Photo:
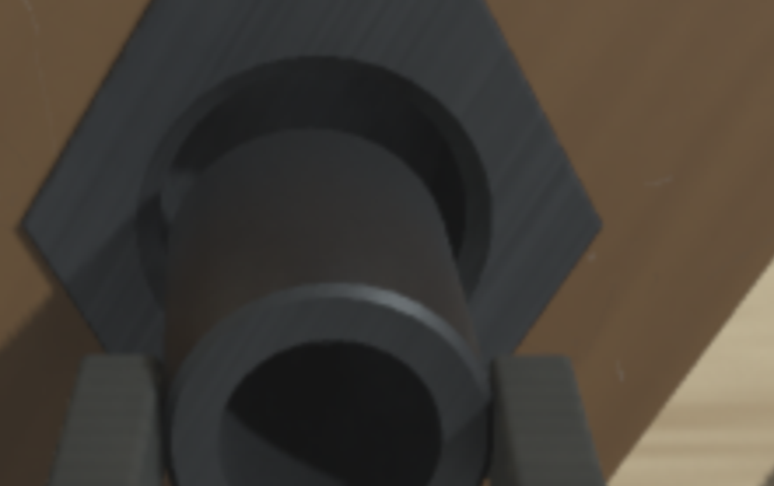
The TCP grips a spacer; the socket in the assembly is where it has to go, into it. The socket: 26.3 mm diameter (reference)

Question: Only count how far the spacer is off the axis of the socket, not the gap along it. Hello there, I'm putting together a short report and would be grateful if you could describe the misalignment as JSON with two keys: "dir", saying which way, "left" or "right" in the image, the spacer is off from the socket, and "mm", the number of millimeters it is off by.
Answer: {"dir": "left", "mm": 1.0}

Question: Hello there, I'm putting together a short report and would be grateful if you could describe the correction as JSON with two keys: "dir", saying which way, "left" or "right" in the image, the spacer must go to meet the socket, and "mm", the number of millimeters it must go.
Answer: {"dir": "right", "mm": 1.0}
